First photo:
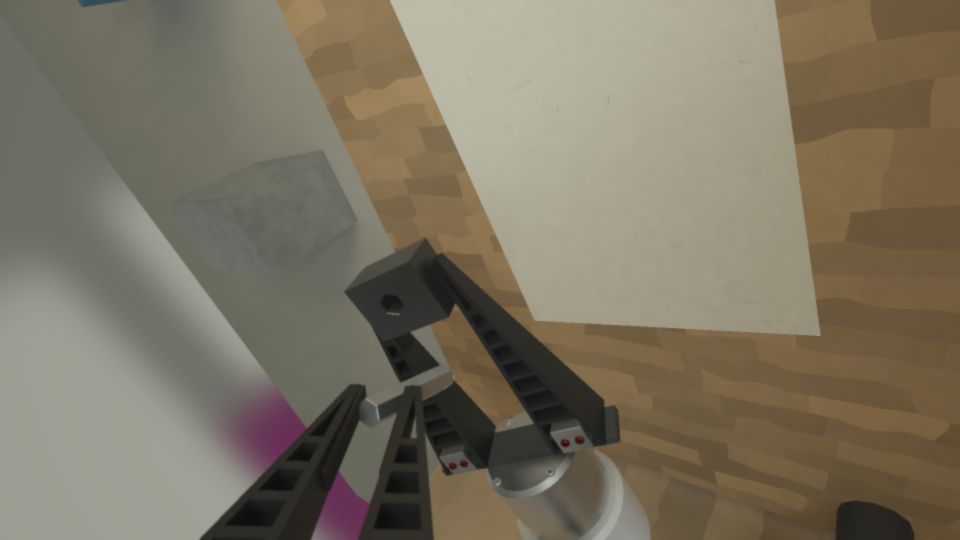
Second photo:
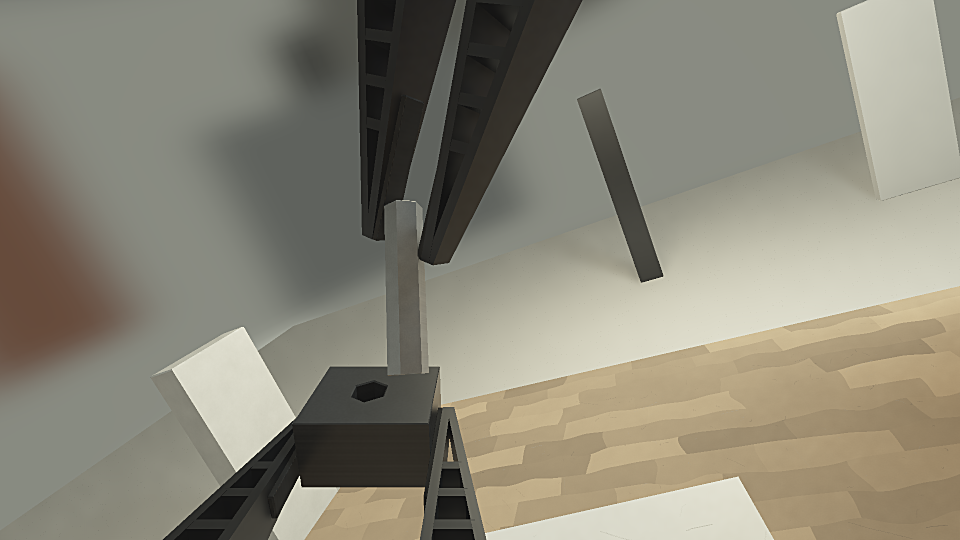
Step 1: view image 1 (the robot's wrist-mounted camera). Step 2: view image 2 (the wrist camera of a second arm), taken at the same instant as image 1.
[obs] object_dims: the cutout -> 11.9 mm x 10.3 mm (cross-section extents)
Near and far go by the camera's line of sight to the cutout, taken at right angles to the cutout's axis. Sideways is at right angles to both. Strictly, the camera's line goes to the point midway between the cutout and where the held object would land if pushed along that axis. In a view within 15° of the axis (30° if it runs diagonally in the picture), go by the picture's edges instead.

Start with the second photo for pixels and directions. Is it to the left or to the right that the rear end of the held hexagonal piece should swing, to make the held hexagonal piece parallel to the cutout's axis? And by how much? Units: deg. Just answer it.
3 degrees left

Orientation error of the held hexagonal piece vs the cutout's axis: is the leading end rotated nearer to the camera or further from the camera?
nearer

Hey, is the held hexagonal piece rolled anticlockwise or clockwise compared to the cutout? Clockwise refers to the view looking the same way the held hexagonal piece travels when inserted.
clockwise

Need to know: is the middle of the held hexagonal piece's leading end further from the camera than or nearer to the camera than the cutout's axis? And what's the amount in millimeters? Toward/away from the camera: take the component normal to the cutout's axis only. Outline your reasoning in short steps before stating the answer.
The second photo: leading end at (408,374), cutout at (369,390)
The first photo: leading end at (444,376), cutout at (391,304)
Let g be the gap along the axis, d the offset away from the second photo's camera, and s the offset to the right in the second photo
s ≈ 11.1 mm
In the second photo it looks 2.4 mm out along the axis: 0.85 g + 0.53 d - 0.02 s = 2.4
In the first photo it looks 34.9 mm across the axis (right is positive): -0.98 d + 0.2 s = 34.9
Solving: g = 23.9 mm, d = -33.3 mm
Answer: 33.3 mm nearer

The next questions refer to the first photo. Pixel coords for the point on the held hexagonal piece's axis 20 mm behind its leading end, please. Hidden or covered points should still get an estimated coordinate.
(414,391)

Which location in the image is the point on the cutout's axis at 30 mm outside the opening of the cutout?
(363,347)

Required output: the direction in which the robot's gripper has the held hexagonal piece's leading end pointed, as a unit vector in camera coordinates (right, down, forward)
[0.50, -0.06, 0.87]

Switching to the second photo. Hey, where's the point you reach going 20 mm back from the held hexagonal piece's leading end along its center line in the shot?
(406,294)

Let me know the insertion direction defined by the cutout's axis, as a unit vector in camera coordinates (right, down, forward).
[0.00, 0.96, 0.29]

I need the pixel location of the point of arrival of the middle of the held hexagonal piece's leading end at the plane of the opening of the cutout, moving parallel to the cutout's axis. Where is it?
(413,454)

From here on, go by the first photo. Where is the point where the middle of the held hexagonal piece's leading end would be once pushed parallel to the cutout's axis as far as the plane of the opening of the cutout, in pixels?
(459,339)

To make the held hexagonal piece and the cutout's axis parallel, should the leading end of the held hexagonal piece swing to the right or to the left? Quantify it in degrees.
27 degrees left

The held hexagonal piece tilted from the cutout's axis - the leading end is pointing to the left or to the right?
right
